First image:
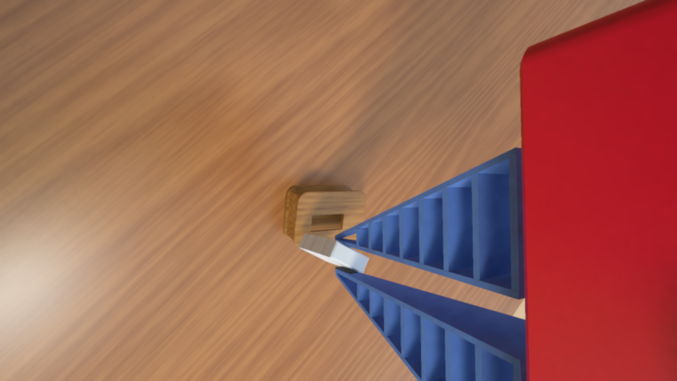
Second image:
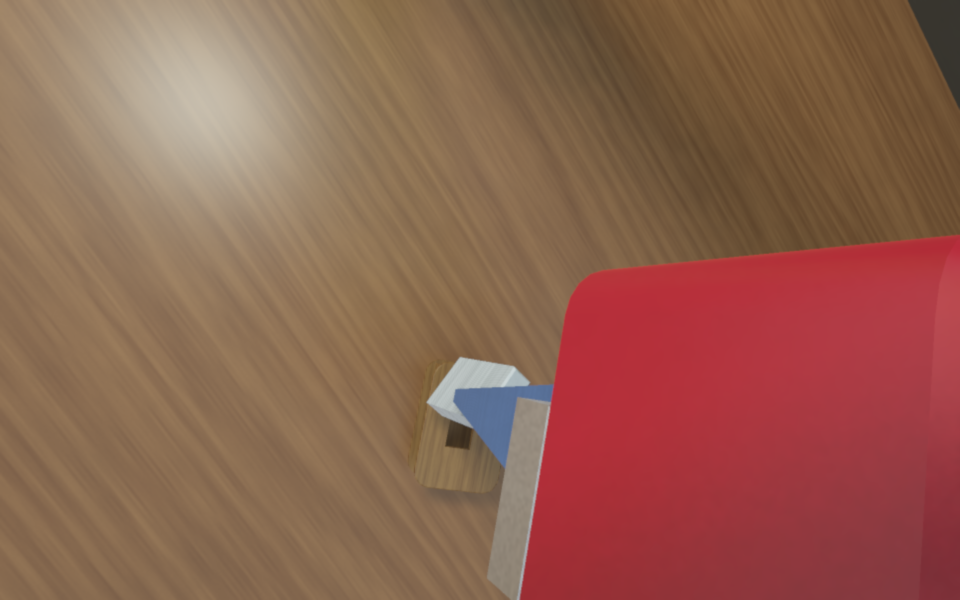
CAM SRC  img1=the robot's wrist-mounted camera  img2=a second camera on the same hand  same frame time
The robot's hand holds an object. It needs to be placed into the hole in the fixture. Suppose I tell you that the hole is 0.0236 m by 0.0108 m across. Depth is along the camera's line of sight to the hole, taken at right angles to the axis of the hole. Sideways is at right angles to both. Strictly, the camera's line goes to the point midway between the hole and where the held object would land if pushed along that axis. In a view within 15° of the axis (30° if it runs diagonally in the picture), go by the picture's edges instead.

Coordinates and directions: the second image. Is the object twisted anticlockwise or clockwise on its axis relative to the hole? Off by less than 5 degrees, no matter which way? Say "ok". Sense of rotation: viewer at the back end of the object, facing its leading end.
Clockwise
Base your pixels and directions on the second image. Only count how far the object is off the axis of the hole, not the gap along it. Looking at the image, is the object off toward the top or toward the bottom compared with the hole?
It's off toward the top of the image.
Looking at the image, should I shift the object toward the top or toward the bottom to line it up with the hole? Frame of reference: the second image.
Shift it toward the bottom of the image.
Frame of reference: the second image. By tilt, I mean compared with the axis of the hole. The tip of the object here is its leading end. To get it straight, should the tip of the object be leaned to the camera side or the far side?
Lean it 12.6° to the far side.
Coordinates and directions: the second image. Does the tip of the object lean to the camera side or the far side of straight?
It leans to the camera side, by 12.6°.
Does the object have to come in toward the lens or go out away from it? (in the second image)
out
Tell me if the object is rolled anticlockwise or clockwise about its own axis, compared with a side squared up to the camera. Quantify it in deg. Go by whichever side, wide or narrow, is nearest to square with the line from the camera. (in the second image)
Clockwise, 23.1 degrees
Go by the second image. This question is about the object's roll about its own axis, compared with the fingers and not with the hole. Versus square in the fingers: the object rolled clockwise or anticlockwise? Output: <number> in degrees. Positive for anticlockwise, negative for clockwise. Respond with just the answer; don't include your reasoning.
-29.3
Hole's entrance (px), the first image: (327, 222)
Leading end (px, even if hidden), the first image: (315, 247)
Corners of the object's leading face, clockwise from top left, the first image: (304, 234), (330, 248), (326, 259), (299, 246)
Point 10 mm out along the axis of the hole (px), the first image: (335, 227)
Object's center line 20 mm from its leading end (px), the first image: (332, 252)
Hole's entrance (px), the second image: (462, 419)
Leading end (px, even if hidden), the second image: (450, 385)
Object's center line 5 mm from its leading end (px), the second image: (456, 387)
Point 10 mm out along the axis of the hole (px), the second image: (469, 424)
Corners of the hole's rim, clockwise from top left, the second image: (456, 389), (480, 393), (469, 450), (444, 446)
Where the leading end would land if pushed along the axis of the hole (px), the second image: (443, 382)
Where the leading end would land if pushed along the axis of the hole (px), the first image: (307, 240)
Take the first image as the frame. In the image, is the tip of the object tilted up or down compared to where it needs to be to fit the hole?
down
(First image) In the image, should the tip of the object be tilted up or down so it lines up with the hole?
up
